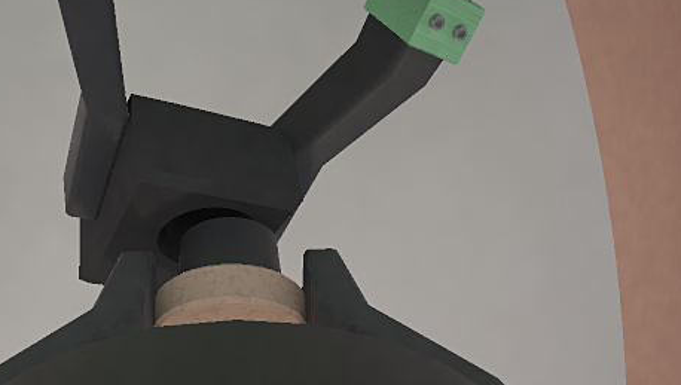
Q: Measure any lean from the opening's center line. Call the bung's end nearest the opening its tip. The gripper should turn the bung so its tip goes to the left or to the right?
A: So the tip goes to the left.

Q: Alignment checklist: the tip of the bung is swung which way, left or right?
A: right

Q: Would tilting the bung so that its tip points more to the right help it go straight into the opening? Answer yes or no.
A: no

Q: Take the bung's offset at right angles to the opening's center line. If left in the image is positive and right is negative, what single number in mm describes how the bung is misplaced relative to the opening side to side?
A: -5 mm

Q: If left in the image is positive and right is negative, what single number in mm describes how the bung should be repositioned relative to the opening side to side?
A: +5 mm
